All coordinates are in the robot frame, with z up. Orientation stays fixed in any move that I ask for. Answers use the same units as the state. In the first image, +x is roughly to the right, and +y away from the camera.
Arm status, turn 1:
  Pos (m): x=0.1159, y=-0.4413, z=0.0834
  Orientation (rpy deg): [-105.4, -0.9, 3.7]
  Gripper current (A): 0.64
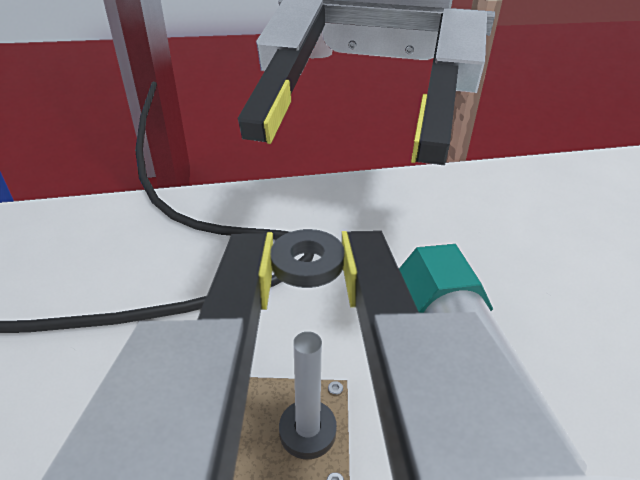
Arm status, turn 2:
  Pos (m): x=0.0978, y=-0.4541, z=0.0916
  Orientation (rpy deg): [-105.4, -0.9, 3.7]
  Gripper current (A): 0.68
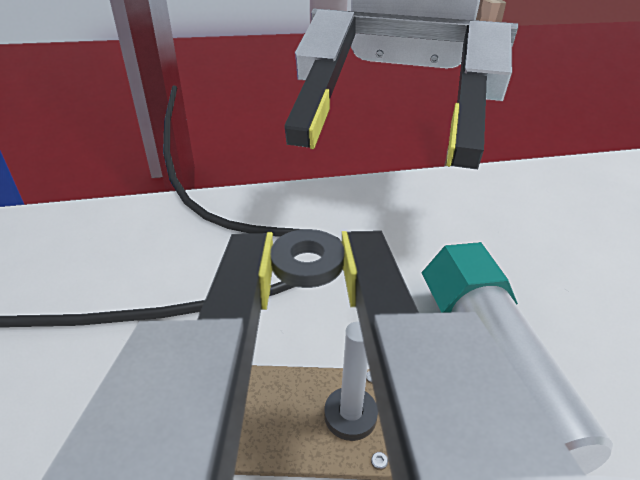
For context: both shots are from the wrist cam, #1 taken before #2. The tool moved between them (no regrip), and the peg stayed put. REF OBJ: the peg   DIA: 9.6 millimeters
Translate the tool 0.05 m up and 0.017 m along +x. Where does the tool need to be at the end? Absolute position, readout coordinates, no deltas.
x=0.1148, y=-0.4541, z=0.1416
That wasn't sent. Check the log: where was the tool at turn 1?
x=0.1159, y=-0.4413, z=0.0834
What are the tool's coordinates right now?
x=0.0978, y=-0.4541, z=0.0916
